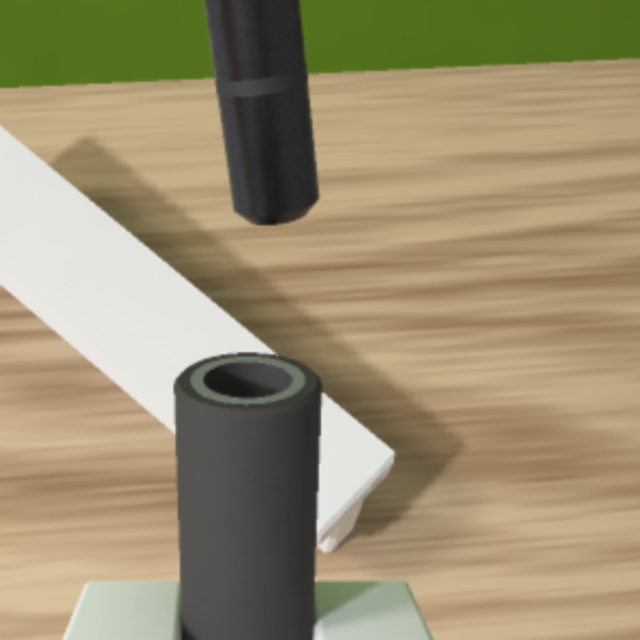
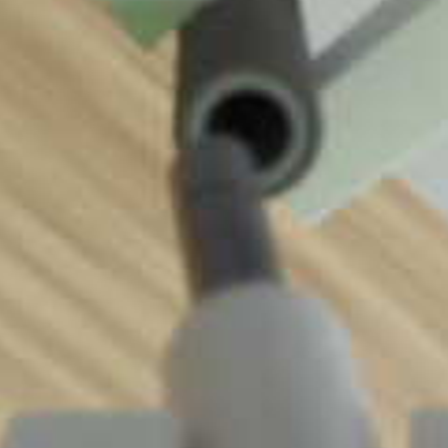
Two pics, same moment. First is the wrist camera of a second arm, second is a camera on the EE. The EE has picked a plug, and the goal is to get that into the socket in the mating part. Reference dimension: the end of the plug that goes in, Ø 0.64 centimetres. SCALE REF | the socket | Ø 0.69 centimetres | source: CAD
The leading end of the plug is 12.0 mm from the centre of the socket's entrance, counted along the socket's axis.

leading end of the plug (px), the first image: (277,215)
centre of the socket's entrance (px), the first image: (247,379)
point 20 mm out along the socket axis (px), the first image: (248,105)
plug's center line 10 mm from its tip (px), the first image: (260,69)
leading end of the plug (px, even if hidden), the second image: (210,173)
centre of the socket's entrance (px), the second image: (248,131)
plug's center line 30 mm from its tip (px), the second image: (256,371)
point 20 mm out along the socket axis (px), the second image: (253,212)
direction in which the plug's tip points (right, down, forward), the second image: [-0.10, -0.51, 0.86]
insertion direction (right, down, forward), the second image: [-0.01, -0.42, 0.91]
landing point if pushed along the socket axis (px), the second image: (210,127)
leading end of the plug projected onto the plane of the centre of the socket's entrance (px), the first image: (275,369)

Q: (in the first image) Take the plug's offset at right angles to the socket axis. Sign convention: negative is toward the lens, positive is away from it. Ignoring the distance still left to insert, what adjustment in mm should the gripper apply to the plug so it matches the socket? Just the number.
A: -1.9

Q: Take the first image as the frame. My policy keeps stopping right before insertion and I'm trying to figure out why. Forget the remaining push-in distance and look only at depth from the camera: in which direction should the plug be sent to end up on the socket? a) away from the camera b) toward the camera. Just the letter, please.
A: b

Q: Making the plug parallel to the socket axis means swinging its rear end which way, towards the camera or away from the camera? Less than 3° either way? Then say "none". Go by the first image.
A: none

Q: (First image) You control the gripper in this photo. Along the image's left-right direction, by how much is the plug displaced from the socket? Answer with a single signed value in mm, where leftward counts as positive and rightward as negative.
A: -2.1 mm

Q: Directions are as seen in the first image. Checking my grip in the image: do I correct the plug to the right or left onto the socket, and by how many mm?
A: Left, 2.1 mm

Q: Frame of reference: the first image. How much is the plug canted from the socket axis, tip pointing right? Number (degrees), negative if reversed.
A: +8

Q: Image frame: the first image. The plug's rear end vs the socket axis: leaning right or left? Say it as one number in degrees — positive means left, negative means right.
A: +8
